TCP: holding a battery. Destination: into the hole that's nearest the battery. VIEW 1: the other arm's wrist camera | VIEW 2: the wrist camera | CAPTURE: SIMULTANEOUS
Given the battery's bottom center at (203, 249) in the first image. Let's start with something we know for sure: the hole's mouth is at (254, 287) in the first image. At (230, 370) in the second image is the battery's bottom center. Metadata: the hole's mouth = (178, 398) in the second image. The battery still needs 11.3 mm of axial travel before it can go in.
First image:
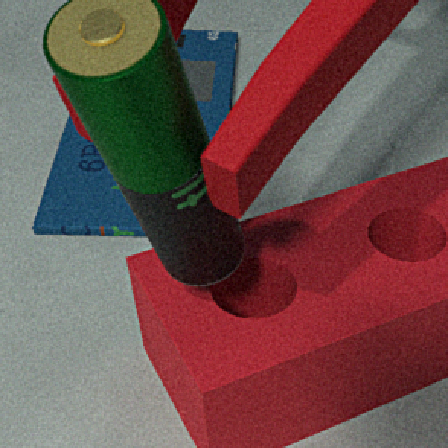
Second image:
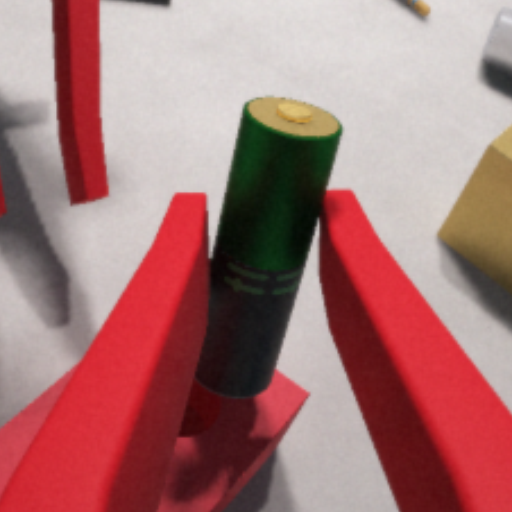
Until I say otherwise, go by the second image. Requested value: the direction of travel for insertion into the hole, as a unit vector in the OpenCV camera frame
[-0.23, 0.77, 0.60]
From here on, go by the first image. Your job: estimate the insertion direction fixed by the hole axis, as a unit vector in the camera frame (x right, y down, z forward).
[-0.05, 0.63, 0.77]
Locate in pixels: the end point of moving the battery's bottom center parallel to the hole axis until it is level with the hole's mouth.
(206, 282)
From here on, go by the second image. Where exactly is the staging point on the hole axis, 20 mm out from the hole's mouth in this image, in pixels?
(188, 362)
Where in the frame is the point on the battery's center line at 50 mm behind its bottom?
(273, 200)
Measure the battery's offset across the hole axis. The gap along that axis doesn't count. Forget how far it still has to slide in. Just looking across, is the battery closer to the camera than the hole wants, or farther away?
farther away
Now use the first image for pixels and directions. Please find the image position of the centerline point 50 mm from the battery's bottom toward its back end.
(140, 112)
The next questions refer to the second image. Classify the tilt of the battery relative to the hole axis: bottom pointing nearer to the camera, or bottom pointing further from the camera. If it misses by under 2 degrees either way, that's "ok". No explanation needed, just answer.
Nearer
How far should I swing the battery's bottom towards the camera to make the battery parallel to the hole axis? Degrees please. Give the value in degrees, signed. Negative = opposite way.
-18
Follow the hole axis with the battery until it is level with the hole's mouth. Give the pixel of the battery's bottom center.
(223, 389)
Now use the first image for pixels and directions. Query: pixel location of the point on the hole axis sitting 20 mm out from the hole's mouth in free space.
(251, 227)
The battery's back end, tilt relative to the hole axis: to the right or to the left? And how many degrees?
Left, 10 degrees
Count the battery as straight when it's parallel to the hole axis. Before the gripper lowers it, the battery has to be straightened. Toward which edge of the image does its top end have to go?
Right
